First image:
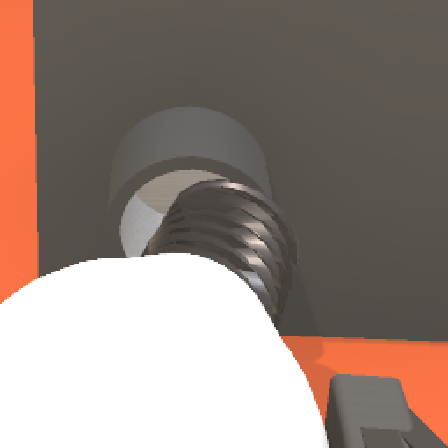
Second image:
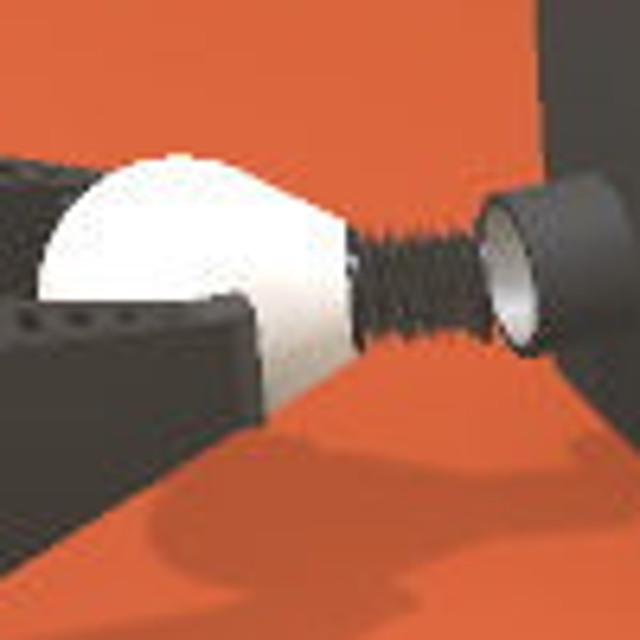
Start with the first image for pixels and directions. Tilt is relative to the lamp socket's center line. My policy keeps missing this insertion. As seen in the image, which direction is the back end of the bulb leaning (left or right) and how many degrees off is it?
Left, 18 degrees
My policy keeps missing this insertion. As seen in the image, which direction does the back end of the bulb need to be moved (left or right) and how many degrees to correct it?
Right, 18 degrees
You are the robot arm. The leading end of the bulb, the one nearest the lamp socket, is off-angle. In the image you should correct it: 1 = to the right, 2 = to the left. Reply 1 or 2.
2
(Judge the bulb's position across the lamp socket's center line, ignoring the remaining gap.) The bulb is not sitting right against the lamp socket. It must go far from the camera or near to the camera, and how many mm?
Far from the camera, by 1.8 mm.
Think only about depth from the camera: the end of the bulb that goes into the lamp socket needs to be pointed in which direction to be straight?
Toward the camera
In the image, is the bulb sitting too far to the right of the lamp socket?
Yes
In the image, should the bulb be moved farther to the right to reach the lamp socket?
No
